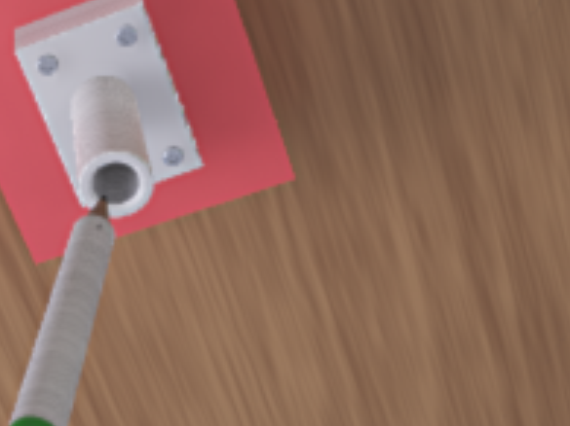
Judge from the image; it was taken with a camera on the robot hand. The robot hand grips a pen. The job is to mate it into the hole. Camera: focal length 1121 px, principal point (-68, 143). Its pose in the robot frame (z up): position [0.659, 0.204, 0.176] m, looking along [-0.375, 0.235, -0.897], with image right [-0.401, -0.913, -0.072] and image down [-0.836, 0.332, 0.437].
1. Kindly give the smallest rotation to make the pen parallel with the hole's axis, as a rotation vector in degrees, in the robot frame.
[10, -5, 0]
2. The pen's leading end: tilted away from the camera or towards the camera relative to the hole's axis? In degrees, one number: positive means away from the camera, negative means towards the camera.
+3
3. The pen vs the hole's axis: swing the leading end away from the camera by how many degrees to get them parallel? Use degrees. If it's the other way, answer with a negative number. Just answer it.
-3
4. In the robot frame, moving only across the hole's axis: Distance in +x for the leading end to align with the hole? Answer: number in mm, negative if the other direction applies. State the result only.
-0.9
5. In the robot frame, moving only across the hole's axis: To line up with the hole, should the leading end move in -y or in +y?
-y
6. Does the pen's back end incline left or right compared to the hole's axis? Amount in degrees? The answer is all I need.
Left, 11°
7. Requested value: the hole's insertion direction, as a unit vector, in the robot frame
[0.00, 0.00, -1.00]
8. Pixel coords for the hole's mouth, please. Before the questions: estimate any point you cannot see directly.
(116, 185)
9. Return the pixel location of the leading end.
(104, 196)
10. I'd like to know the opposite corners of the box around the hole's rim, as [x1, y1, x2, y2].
[92, 164, 140, 206]
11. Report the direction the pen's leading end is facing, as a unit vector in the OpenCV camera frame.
[0.26, -0.41, 0.87]
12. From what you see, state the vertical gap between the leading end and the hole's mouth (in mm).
4.4 mm
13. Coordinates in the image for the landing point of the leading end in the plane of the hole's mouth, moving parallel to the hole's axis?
(102, 185)
